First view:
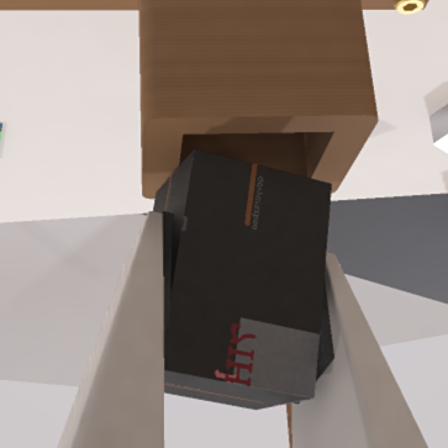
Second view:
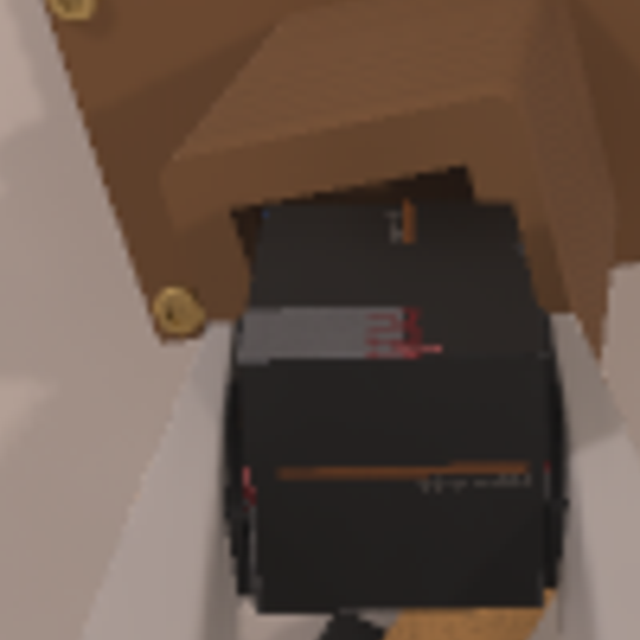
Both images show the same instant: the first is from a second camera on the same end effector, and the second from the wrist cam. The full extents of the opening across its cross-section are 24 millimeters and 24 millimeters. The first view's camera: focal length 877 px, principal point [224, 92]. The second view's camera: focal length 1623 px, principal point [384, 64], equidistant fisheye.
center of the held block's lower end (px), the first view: [239, 187]
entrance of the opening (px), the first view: [250, 161]
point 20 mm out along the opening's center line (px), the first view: [259, 278]
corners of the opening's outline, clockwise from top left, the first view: [182, 134], [334, 131], [308, 184], [176, 187]
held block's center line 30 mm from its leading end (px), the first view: [215, 373]
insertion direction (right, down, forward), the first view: [-0.06, -0.90, 0.44]
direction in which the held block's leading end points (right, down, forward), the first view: [0.13, -0.89, 0.44]
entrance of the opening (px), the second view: [379, 298]
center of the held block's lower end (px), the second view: [391, 316]
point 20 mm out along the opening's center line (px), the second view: [338, 400]
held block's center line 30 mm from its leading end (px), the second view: [395, 472]
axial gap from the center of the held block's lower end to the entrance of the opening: 4.6 mm
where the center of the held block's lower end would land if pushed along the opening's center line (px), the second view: [399, 295]
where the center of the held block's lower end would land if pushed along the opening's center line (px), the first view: [238, 161]

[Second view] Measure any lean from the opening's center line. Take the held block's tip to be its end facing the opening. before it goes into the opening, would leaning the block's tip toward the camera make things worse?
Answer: no

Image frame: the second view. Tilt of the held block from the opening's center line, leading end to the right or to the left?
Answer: left

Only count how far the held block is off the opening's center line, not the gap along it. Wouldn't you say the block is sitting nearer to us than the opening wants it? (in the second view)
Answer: Yes

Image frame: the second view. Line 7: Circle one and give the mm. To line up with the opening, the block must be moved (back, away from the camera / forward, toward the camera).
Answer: Back, away from the camera, 1.2 mm

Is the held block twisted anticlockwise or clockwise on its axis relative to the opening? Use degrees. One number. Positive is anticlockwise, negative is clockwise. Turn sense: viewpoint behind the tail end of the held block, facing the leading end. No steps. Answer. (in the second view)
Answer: -14

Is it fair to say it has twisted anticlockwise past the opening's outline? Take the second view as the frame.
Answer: No

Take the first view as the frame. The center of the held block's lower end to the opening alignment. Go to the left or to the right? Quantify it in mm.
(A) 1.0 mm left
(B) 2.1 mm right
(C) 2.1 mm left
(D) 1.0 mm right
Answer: B

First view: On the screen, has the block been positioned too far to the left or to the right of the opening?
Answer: It has been positioned too far to the left.
